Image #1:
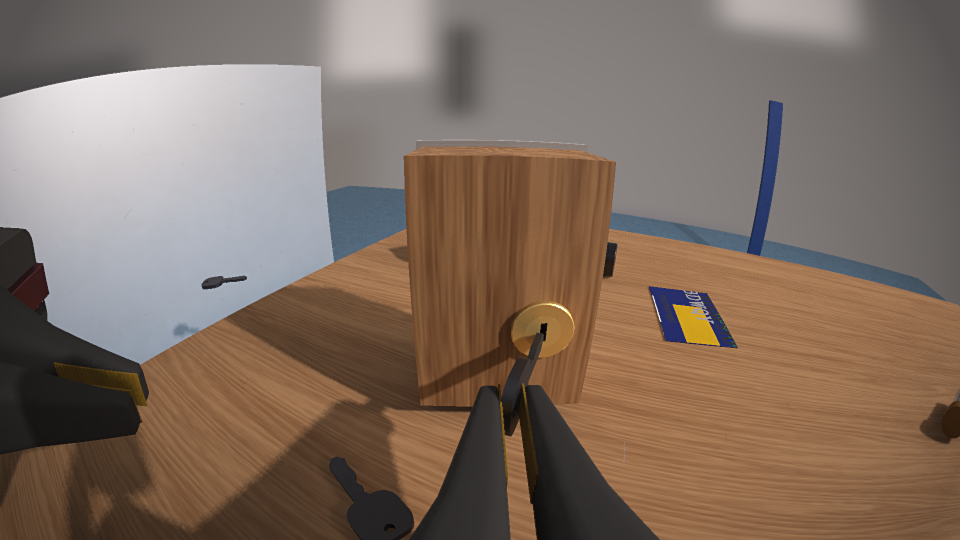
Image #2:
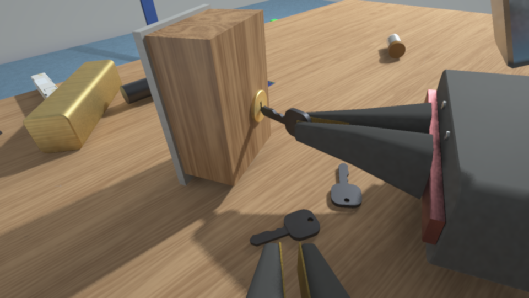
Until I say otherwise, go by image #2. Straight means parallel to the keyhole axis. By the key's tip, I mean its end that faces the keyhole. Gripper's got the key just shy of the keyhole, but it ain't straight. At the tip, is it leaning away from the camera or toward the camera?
Away
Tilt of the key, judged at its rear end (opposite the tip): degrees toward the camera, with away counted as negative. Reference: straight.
18.1°
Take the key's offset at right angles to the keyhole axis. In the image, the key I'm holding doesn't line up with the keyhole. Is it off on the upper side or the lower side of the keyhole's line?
lower
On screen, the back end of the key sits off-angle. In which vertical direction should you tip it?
Up
